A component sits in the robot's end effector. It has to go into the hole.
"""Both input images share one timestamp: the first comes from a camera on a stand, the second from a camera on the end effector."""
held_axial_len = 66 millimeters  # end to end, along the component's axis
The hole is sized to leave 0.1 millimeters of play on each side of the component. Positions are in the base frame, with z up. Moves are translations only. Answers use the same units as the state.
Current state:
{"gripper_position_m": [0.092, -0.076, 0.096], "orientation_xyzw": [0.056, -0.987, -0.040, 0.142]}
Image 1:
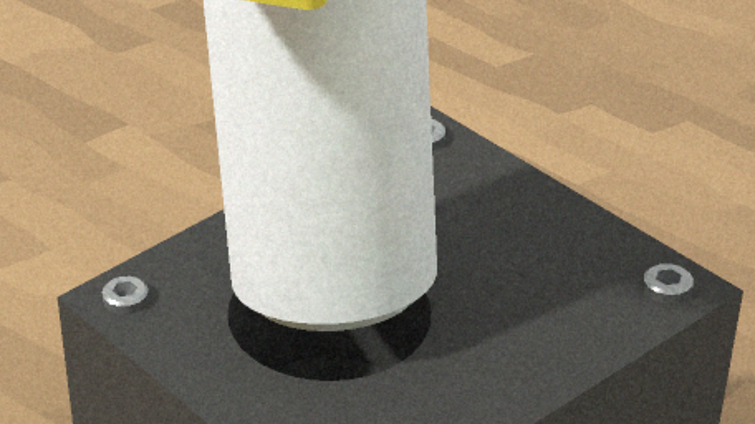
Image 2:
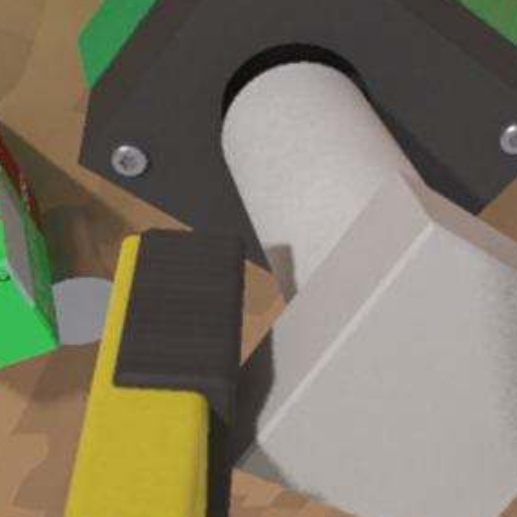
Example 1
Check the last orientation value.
[0.056, -0.987, -0.040, 0.142]
